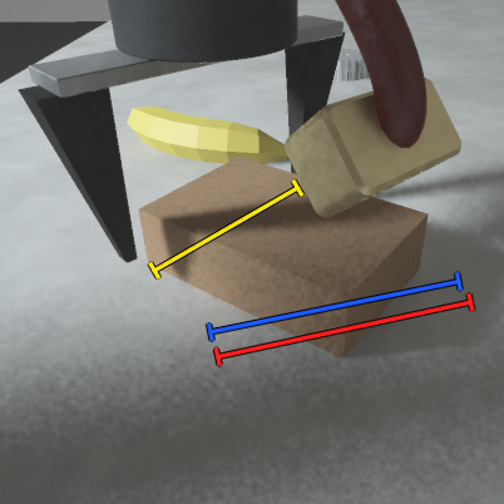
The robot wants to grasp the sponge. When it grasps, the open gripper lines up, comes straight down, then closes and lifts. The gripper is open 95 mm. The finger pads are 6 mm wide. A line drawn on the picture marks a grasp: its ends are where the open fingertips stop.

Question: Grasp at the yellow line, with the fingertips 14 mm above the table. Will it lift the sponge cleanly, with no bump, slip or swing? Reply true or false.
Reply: true
